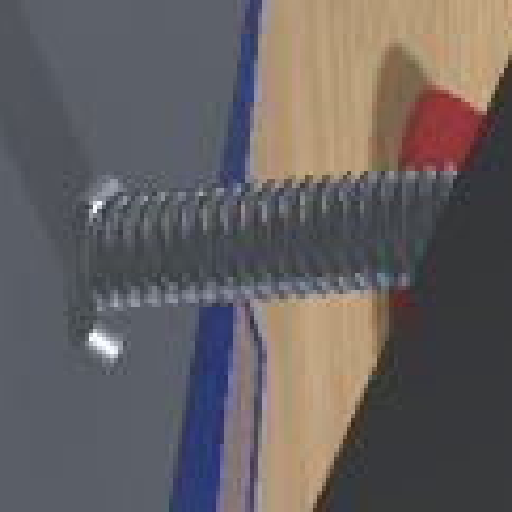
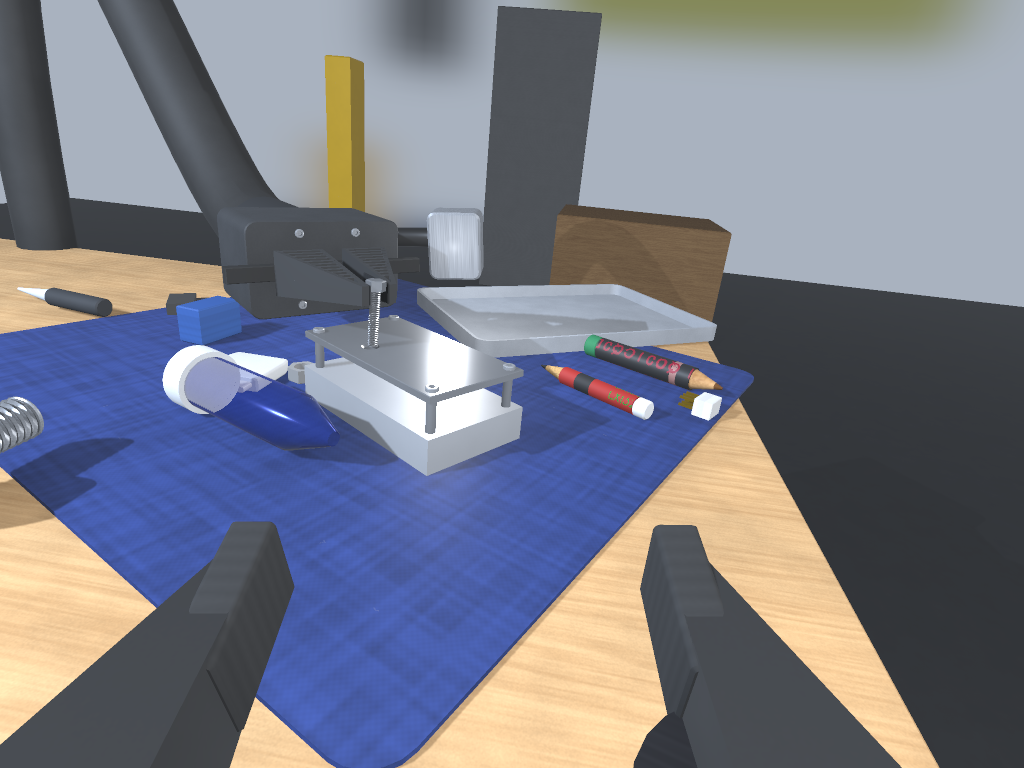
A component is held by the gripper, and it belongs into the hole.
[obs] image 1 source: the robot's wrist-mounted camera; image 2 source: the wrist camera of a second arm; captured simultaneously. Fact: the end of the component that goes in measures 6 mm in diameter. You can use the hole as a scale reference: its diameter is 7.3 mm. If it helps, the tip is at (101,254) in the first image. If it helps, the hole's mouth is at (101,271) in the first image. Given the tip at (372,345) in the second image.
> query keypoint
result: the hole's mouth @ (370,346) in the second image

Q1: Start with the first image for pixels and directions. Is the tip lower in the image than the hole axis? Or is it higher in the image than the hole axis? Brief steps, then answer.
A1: Tip at (101,254), hole at (101,271)
Gap along the axis ≈ 0.3 mm
Pushed straight in, it lands at (95,255)
Its miss has a component of 17.1 px toward the top of the picture
Scale that way ≈ 20.49 px/mm
Offset = 17.1 / 20.49 = 0.8 mm
So: Higher
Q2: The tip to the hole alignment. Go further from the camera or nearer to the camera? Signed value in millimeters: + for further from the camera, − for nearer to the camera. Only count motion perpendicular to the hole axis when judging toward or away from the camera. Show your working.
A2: The first image: tip at (101,254), hole at (101,271)
The second image: tip at (372,345), hole at (370,346)
Let g be the gap along the axis, d the offset away from the first image's camera, and s the offset downward in the first image
s ≈ -0.8 mm
In the first image it looks 0.0 mm out along the axis: 0.93 g + 0.36 d = 0.0
In the second image it looks 0.4 mm out along the axis: 0.94 g - 0.28 d + 0.17 s = 0.4
Solving: g = 0.3 mm, d = -0.8 mm
So: +0.8
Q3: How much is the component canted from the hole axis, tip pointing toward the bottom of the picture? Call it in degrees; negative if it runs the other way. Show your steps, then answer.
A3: Tip at (101,254)
10 mm back along its center line: (288,237)
If it were straight, that would be at (291,242)
The difference has a component of 5.2 px toward the top of the picture
At about 20.65 px/mm, that's 5.2 / 20.65 = 0.3 mm
Its back end leans asin(0.3 / 10) = 2° that way, so its tip points toward the bottom of the picture
So: +2
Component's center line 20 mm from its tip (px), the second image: (374,309)
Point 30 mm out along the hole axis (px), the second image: (370,292)
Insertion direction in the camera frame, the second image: [-0.09, 0.92, 0.38]
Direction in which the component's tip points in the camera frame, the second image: [-0.13, 0.93, 0.33]
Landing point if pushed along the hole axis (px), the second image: (372,346)
